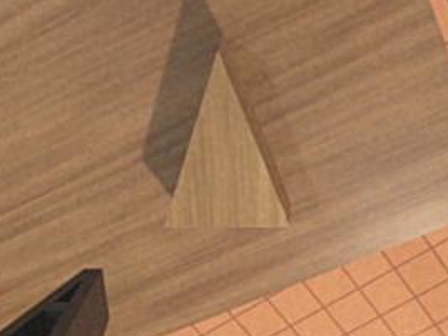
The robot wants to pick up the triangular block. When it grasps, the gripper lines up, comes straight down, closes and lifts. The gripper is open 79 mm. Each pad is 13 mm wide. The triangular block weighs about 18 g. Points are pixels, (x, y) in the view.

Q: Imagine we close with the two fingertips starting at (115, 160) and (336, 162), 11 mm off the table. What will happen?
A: It's held firmly, and lifts cleanly.
